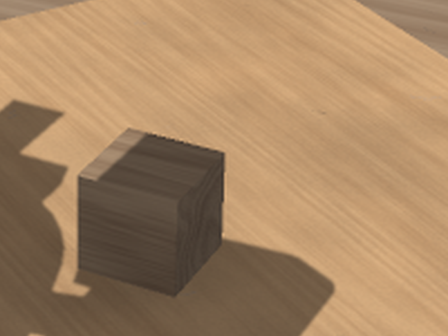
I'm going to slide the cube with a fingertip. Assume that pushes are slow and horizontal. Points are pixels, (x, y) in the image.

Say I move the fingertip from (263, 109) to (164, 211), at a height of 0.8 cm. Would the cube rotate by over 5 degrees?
No
